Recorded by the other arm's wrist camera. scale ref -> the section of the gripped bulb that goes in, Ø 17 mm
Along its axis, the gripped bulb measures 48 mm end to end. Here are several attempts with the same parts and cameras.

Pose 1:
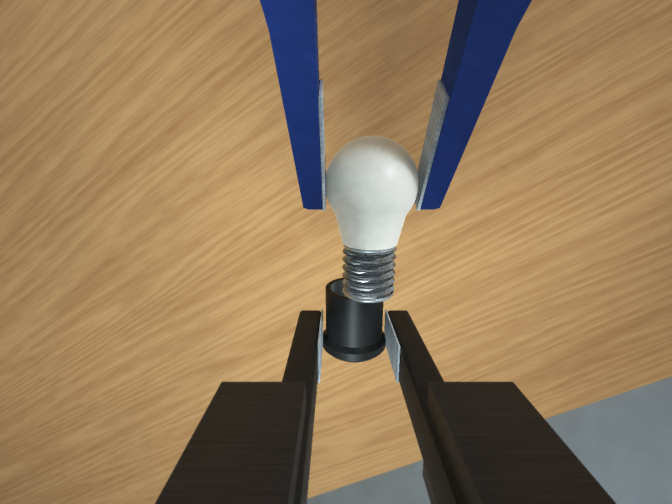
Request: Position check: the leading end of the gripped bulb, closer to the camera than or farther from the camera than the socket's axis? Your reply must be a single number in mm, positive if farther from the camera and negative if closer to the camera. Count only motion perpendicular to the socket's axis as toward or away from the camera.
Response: -10.7

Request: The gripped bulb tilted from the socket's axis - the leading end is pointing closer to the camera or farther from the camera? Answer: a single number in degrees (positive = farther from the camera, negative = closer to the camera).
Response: 0

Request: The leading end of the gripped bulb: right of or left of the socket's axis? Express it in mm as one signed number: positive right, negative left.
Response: 4.6

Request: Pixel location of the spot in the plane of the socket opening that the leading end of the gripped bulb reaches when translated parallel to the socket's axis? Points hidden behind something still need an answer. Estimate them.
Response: (367, 300)

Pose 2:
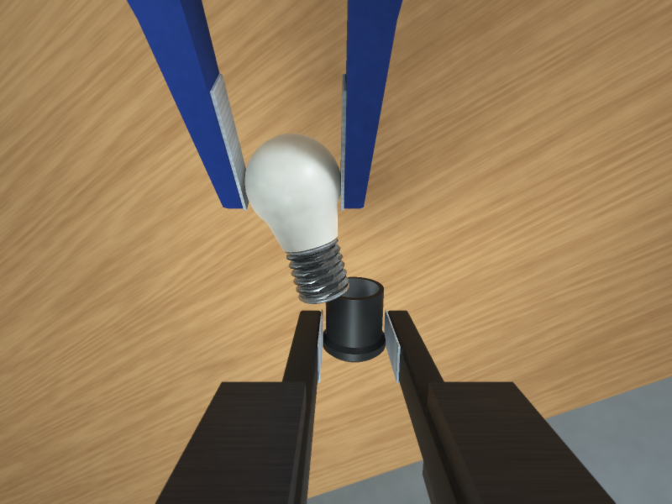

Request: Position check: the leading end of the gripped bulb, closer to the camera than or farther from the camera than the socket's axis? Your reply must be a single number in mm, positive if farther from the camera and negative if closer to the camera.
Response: -14.0

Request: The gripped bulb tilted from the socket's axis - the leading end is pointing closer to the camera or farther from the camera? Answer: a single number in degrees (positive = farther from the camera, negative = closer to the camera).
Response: 0

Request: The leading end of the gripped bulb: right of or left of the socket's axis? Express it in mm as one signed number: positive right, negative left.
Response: -10.1

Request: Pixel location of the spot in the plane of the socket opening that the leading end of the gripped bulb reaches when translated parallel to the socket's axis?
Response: (324, 304)
